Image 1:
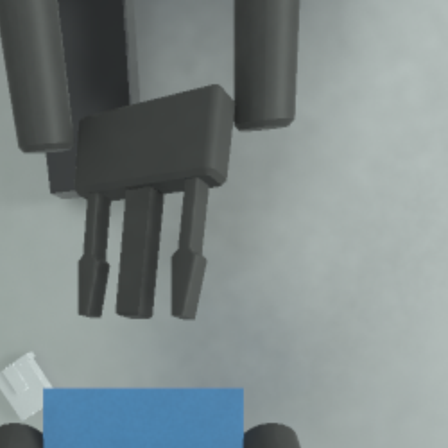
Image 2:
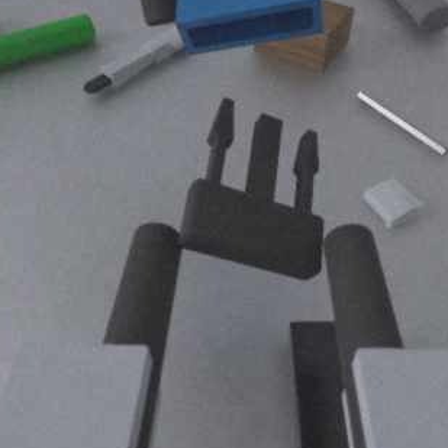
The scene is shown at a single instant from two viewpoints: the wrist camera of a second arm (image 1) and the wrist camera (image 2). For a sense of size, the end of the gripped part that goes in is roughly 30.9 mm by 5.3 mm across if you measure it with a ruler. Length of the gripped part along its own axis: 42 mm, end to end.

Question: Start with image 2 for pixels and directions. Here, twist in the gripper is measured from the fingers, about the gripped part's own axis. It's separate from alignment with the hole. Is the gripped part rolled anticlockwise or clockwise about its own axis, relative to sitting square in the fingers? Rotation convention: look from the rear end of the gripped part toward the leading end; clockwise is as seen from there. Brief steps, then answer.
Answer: Across its leading end, its midline runs from x=220, y=102 to x=313, y=137
Square in the fingers, that would run from x=218, y=116 to x=319, y=125
So it's rolled about 23° clockwise
Answer: Clockwise

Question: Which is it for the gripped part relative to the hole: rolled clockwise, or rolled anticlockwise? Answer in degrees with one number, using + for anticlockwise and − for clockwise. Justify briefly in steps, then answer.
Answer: Across its leading end, its midline runs from x=220, y=102 to x=313, y=137
Matched to the hole, that would run from x=219, y=123 to x=320, y=118
So it's rolled about 34° clockwise
Answer: -34

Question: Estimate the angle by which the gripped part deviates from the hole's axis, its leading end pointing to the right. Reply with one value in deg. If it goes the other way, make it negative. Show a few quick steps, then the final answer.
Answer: Leading end at x=268, y=121
30 mm back along its center line: x=256, y=217
If it were straight, that would be at x=269, y=220
The difference has a component of 12.9 px to the left
At about 4.05 px/mm, that's 12.9 / 4.05 = 3.2 mm
Its rear end leans asin(3.2 / 30) = 6° that way, so its leading end points to the right
Answer: 6

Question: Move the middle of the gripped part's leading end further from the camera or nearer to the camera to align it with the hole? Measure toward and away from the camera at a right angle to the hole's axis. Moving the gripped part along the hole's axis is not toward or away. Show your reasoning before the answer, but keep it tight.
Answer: Image 2: leading end at x=268, y=121, hole at x=249, y=28
Image 1: leading end at x=133, y=317, hole at x=143, y=389
Let g be the gap along the axis, d the offset away from image 2's camera, and s the offset to the right in image 2
s ≈ 5.1 mm
In image 2 it looks 22.3 mm out along the axis: 0.67 g + 0.75 d - 0.02 s = 22.3
In image 1 it looks 15.5 mm out along the axis: 1.0 g - 0.05 d - 0.01 s = 15.5
Solving: g = 16.3 mm, d = 15.3 mm
Answer: Nearer

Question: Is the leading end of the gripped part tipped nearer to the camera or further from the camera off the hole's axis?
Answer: Further

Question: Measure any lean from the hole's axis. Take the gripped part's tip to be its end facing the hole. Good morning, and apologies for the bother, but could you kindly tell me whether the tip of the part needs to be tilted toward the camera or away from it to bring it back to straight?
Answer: Toward
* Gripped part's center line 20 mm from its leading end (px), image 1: x=142, y=219
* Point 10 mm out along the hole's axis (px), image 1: x=143, y=335
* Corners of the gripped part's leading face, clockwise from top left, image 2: x=224, y=96, x=318, y=132, x=308, y=142, x=217, y=109
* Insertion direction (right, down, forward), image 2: [0.02, -0.93, 0.36]
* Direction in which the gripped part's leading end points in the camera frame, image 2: [0.12, -0.91, 0.39]
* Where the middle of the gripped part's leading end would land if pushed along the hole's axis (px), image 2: x=268, y=73
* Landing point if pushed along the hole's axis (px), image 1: x=133, y=393

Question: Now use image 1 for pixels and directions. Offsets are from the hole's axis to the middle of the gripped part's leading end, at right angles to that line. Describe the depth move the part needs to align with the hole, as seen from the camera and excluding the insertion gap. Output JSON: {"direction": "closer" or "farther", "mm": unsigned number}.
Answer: {"direction": "closer", "mm": 16.2}

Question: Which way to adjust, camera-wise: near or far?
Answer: Near.

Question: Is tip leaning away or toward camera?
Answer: away

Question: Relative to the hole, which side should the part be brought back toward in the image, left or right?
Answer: Right

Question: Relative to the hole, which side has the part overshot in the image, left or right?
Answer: Left

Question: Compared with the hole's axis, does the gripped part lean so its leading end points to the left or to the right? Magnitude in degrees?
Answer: Left, 6°
